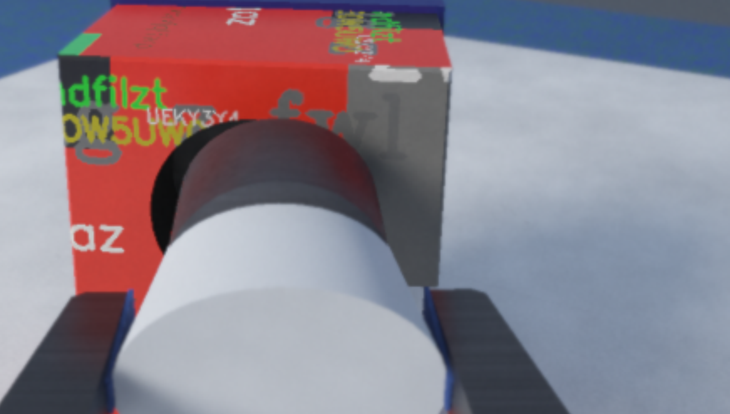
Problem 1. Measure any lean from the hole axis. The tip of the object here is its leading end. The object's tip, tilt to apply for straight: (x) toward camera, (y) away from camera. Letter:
y
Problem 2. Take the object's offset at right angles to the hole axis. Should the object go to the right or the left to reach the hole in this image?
The left
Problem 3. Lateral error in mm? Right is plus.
3.2 mm
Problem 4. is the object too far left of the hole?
no
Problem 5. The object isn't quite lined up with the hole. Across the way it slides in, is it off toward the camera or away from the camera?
toward
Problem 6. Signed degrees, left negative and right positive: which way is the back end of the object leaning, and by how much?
+7°
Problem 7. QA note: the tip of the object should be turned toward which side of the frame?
Right
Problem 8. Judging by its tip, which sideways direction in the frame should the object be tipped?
Right
